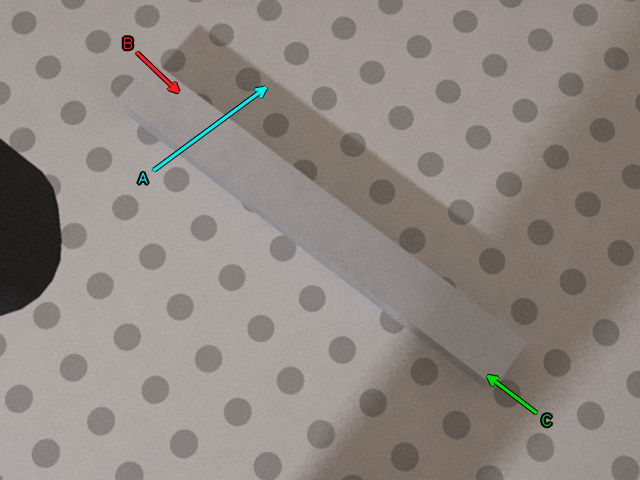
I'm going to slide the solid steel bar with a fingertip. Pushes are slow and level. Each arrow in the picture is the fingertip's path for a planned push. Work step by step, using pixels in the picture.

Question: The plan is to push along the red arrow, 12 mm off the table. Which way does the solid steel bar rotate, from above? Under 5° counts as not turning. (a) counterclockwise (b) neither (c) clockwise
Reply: Center of mass: [316, 222]
Path: [137, 53] to [177, 91]
The line of the push goes through the center of mass.
That leaves almost no lever to turn it.
Answer: b
